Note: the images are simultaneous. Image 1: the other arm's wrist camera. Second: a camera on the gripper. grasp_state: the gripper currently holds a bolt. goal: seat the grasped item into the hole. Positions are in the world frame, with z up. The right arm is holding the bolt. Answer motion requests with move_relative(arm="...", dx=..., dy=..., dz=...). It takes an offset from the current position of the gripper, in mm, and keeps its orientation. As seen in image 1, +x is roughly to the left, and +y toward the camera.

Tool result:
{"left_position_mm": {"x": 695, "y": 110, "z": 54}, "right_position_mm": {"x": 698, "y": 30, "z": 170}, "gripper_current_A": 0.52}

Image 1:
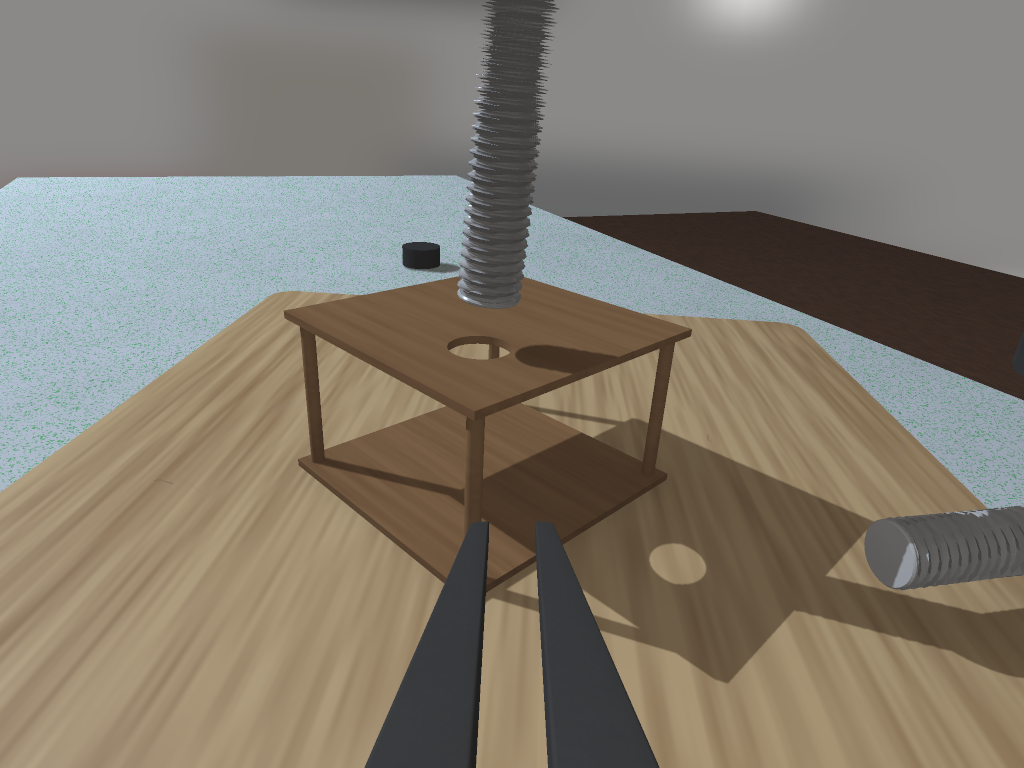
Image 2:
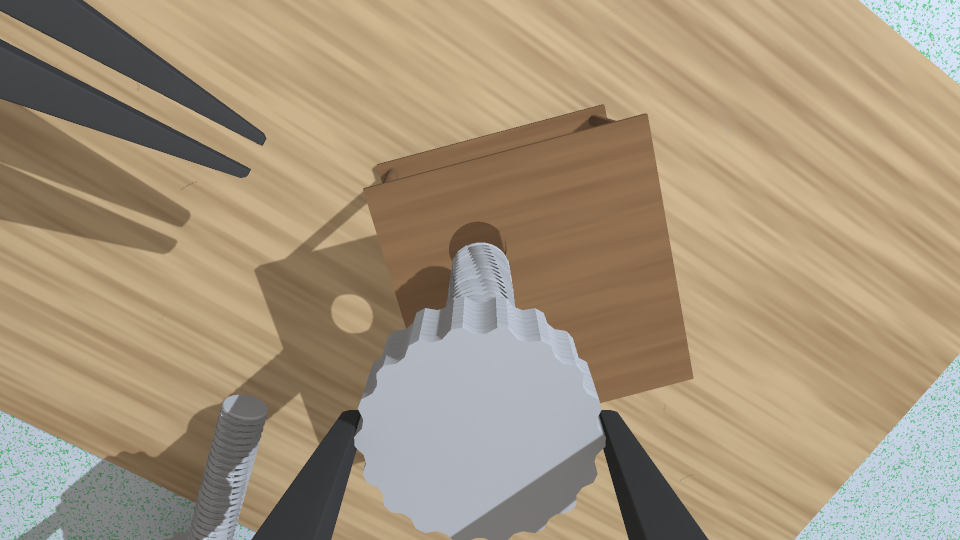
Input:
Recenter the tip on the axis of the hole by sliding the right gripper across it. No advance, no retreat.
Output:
move_relative(arm="right", dx=2, dy=1, dz=0)
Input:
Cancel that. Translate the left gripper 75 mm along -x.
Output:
move_relative(arm="left", dx=-75, dy=0, dz=0)
